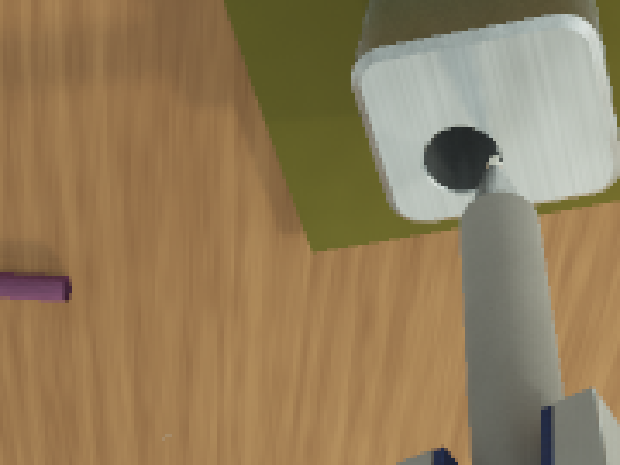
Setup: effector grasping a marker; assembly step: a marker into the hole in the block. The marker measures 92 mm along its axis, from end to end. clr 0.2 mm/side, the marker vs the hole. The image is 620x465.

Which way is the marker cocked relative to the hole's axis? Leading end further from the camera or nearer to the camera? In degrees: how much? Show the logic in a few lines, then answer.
If it were straight, the marker would be seen about 32° from end-on
It's seen about 33° from end-on
Its rear end leans 33 - 32 = 1° further from the camera, so its leading end points nearer to the camera
Final answer: nearer, 1°

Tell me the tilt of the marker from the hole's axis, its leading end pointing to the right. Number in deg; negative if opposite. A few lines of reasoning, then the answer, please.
Leading end at (493, 158)
50 mm back along its center line: (512, 361)
If it were straight, that would be at (492, 361)
The difference has a component of 20.5 px to the right
At about 7.55 px/mm, that's 20.5 / 7.55 = 2.7 mm
Its rear end leans asin(2.7 / 50) = 3° that way, so its leading end points to the left
Final answer: -3
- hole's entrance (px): (461, 160)
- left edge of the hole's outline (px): (423, 159)
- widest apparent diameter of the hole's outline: 76 px
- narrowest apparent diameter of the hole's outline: 64 px
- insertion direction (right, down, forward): [-0.03, -0.50, 0.87]
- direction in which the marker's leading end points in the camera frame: [-0.08, -0.50, 0.86]
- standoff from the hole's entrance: 1.1 mm
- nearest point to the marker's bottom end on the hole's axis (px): (461, 164)
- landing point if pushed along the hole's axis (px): (493, 155)
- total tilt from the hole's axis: 3°
